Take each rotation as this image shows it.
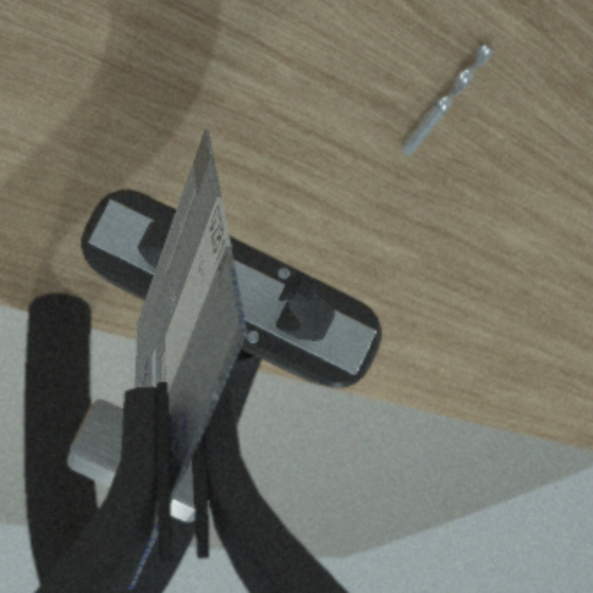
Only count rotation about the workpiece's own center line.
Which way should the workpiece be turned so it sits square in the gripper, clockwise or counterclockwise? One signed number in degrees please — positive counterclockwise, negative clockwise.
20
